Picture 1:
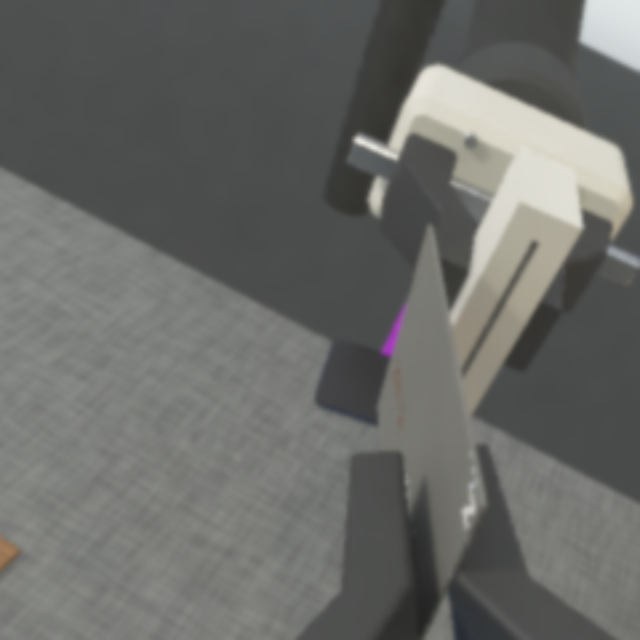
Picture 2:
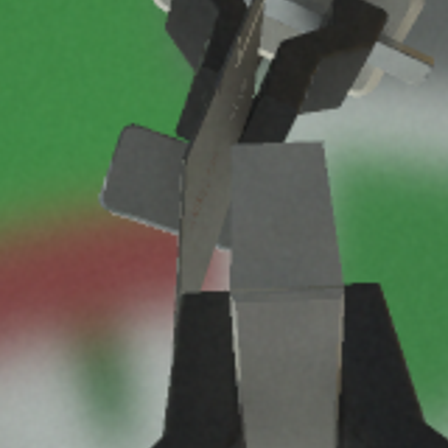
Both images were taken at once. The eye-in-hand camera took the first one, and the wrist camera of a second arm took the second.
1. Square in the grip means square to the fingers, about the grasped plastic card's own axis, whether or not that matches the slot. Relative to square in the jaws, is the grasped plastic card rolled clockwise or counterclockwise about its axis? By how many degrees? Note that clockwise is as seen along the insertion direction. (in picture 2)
clockwise, 16 degrees
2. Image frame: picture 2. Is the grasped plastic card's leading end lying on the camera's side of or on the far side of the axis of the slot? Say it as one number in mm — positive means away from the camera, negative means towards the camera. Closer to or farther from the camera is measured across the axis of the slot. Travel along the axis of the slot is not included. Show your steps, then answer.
Tip at [178, 274], slot at [280, 290]
Gap along the axis ≈ 0.6 mm
Pushed straight in, it lands at [178, 276]
Its miss has a component of 13.8 px towards the camera
Scale that way ≈ 3.75 px/mm
Offset = 13.8 / 3.75 = 3.7 mm
So: -3.7
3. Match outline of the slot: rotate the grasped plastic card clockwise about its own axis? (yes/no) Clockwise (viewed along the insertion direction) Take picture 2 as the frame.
yes
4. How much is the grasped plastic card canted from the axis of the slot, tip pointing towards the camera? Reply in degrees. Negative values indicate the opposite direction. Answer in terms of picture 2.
0
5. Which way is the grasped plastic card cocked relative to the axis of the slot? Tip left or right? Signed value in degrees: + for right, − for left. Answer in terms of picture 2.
-11
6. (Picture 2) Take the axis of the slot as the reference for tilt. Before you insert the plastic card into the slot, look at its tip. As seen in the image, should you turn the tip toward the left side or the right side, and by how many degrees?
The right side, 11 degrees
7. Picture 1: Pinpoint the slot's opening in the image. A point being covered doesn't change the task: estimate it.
[483, 336]
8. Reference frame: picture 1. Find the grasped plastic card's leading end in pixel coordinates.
[402, 324]
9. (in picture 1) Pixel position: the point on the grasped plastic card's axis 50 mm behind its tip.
[417, 463]
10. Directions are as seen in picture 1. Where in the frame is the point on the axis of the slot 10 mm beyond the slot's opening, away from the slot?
[481, 358]
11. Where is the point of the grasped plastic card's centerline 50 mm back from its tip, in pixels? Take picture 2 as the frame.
[229, 137]
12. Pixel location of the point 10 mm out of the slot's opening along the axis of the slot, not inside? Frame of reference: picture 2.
[278, 257]
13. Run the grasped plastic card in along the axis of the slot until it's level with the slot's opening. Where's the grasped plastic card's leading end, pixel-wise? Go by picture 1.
[402, 322]
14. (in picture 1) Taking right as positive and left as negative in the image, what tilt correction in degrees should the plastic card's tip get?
11°
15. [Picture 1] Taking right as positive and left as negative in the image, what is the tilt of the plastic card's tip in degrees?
-11°
